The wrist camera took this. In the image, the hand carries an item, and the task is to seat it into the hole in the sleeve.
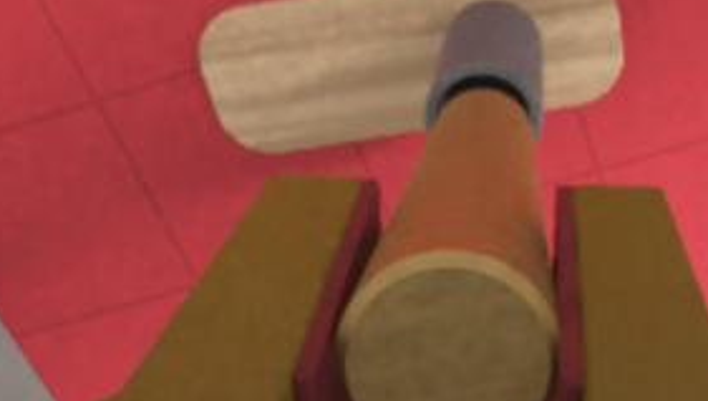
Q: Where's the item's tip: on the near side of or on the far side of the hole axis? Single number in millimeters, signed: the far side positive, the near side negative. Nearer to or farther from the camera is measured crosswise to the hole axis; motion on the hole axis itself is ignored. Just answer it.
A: -1.5
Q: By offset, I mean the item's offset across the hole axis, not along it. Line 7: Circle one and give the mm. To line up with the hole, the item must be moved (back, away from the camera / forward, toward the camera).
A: Back, away from the camera, 1.5 mm
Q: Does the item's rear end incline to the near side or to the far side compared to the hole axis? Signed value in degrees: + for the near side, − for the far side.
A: 15
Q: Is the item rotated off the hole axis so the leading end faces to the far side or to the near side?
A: Far side
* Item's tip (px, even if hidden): (483, 136)
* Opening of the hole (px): (483, 119)
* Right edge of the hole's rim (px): (532, 126)
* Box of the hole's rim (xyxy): [434, 73, 532, 164]
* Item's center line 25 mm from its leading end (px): (478, 165)
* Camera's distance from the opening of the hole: 17.5 cm
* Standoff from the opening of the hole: 10.3 mm
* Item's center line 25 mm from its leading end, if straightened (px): (474, 207)
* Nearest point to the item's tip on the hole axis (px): (480, 144)
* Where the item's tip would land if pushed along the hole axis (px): (486, 112)
